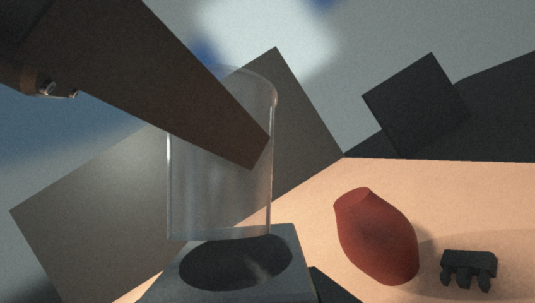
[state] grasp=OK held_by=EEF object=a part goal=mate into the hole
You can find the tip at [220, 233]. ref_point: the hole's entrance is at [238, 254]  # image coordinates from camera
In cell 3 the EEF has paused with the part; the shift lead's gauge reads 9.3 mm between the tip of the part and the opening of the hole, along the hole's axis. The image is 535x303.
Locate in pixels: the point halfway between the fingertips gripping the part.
[228, 141]

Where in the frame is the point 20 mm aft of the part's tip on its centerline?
[221, 189]

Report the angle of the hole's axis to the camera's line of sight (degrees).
64.2°

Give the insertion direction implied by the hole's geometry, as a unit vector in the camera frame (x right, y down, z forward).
[0.08, 1.00, 0.02]

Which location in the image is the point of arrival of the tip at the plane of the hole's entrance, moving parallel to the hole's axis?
[222, 253]

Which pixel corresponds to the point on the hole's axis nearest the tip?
[236, 233]

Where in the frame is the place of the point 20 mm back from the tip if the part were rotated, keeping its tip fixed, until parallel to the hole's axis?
[217, 190]

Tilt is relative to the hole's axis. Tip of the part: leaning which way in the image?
Left

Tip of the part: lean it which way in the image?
Right

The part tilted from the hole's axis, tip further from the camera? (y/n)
no

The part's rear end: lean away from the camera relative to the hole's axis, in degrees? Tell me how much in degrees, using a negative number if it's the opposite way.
15.7
